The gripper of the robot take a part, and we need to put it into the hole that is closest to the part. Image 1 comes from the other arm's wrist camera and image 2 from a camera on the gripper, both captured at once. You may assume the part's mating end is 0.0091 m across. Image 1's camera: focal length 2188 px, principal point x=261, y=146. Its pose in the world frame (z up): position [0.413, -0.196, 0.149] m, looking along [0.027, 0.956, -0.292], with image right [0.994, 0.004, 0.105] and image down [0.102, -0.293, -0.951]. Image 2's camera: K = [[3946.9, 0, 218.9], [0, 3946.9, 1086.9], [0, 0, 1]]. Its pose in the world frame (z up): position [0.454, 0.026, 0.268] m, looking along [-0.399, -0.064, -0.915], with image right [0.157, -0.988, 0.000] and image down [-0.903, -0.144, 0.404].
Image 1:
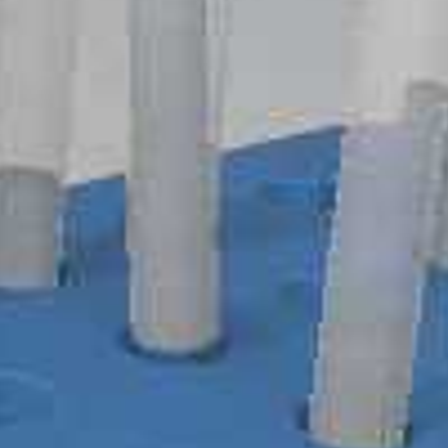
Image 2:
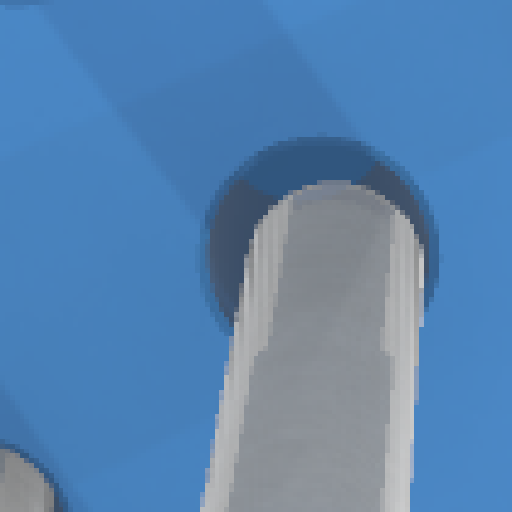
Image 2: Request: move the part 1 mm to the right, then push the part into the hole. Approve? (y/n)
No. That move goes the wrong way. Swing the part's rear end 4° to the right and 6° toward the top of the picture, pivoting on its leading end. Move the part 1 mm to the left. Then guide it straight in.
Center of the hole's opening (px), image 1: x=175, y=341
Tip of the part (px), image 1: x=175, y=338
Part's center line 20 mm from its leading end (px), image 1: x=170, y=149
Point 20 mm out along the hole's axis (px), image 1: x=194, y=157
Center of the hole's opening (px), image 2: x=318, y=257
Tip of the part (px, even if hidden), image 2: x=336, y=262
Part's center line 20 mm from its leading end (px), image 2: x=319, y=399
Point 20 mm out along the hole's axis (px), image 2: x=328, y=347
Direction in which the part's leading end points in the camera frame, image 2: [0.07, -0.50, 0.86]
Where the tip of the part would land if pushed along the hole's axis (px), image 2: x=335, y=260
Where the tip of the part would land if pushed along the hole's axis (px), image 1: x=175, y=344
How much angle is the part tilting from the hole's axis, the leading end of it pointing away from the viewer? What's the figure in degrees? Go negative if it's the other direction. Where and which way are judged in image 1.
-3
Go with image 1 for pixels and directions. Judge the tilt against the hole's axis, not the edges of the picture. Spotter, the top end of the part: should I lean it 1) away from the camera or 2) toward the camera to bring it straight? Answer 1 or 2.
2
